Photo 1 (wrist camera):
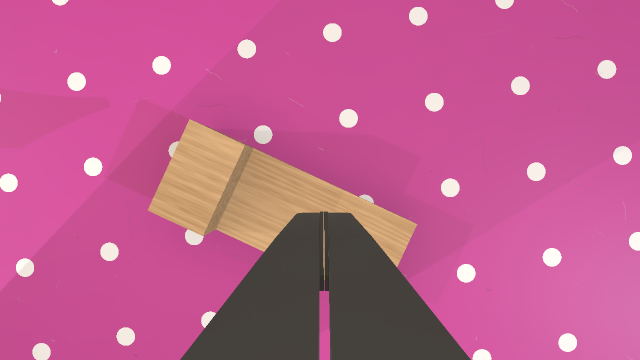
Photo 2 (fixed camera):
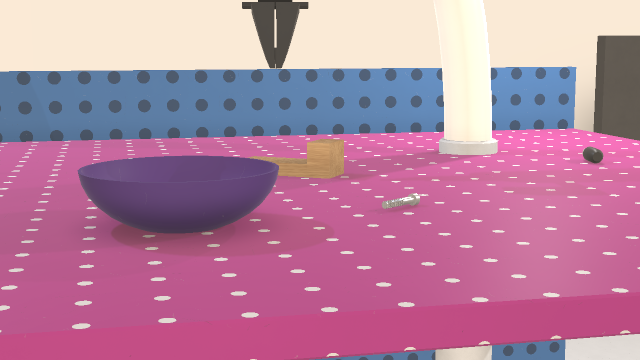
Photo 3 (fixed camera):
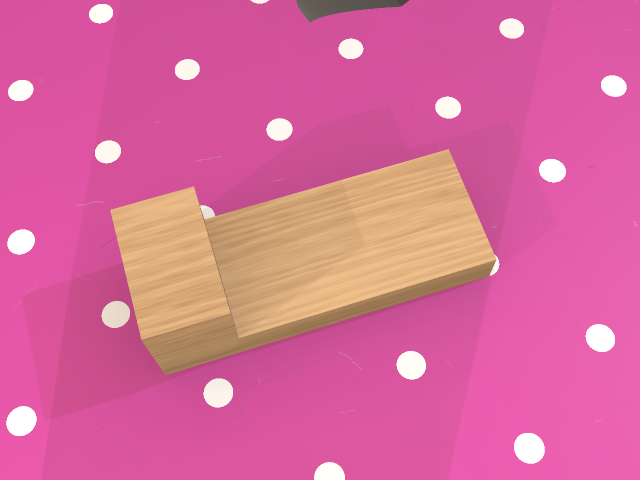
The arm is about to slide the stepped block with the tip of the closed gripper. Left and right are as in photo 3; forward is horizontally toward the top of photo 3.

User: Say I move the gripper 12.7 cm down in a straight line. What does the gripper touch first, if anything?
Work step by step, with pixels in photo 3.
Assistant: Path of the gripper's tip: [324, 0] to [327, 212]
Height above the table: 13.7 cm to 1.0 cm
After 12.0 cm, a finger hits the stepped block at [329, 209].
Answer: The stepped block
